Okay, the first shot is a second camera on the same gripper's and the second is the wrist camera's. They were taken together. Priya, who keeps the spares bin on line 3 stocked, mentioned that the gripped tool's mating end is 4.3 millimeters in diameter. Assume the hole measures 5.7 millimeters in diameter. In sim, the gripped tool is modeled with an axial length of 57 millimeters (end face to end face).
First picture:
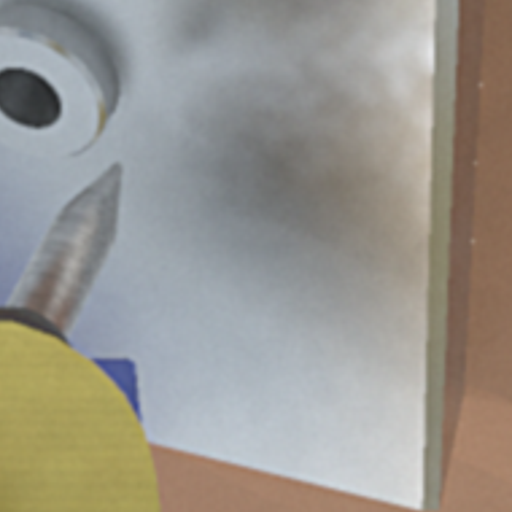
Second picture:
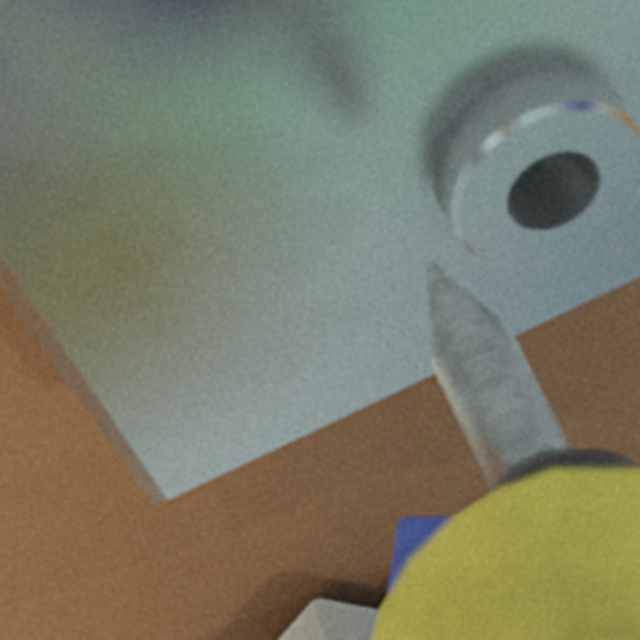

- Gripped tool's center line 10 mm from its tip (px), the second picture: (496, 398)
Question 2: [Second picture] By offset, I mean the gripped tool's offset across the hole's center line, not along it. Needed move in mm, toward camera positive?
-2.9 mm
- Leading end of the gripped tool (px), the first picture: (118, 165)
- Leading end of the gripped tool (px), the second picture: (431, 266)
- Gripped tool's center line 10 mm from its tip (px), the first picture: (65, 267)
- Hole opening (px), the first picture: (25, 98)
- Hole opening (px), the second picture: (554, 191)
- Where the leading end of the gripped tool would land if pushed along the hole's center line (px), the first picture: (134, 135)
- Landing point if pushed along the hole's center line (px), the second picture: (412, 227)
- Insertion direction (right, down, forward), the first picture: [0.41, -0.61, 0.68]
